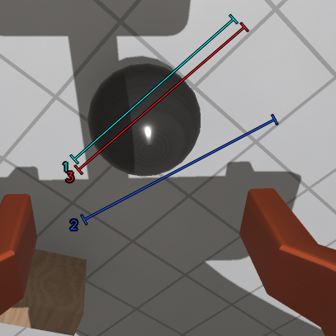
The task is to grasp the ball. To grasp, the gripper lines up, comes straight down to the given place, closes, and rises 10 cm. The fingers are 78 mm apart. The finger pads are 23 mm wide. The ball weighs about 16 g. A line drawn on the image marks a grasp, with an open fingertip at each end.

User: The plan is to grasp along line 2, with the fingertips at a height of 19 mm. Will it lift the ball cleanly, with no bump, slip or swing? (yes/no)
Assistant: no
